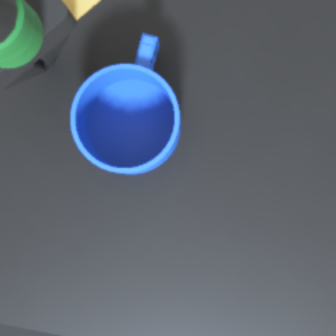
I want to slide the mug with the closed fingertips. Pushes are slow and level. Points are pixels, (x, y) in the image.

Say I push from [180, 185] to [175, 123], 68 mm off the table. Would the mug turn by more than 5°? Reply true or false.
true
